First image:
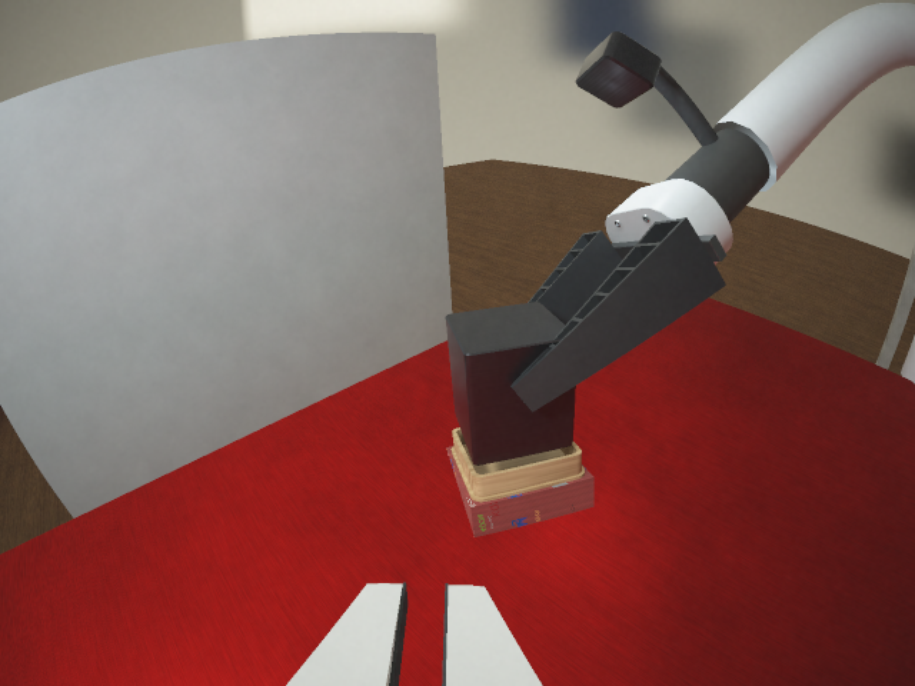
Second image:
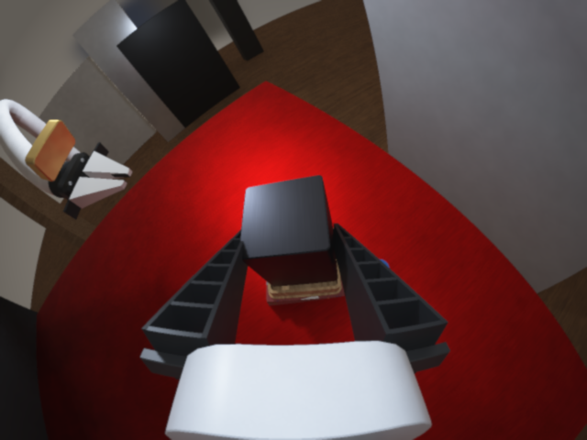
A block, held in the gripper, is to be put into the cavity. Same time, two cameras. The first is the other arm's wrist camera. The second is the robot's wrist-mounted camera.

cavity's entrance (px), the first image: (513, 441)
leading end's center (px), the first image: (510, 428)
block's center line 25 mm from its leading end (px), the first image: (509, 393)
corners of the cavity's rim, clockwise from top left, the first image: (455, 430), (541, 413), (578, 452), (477, 475)
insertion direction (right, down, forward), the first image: [0.11, 0.96, 0.26]
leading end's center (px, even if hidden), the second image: (302, 253)
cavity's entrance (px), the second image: (302, 257)
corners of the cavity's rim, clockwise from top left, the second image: (270, 231), (330, 226), (338, 285), (270, 290)
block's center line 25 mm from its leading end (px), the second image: (296, 241)
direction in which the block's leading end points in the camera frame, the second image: [0.24, 0.50, 0.83]
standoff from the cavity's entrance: 8.1 mm
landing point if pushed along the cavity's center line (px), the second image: (303, 256)
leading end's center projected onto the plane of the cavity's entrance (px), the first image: (511, 440)

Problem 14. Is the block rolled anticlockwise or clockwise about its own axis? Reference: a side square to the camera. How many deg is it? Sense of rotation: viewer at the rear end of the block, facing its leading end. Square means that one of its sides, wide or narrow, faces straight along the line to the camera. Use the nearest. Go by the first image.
16° anticlockwise

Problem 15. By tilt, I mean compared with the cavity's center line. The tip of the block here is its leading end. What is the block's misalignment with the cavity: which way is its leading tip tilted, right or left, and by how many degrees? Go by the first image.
Left, 2 degrees

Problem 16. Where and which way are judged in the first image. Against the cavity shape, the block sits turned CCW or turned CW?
CW

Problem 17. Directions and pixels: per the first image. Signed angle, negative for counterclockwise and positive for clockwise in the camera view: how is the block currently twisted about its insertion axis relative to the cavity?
2°

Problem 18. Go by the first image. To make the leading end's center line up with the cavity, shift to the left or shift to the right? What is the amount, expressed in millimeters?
0.9 mm right

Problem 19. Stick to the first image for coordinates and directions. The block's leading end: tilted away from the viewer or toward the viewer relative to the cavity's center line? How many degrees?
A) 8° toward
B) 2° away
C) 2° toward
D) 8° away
D

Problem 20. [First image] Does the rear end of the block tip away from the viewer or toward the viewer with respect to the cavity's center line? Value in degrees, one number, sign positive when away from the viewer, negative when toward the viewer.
-8

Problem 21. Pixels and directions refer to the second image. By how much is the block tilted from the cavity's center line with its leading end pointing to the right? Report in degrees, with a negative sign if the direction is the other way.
9
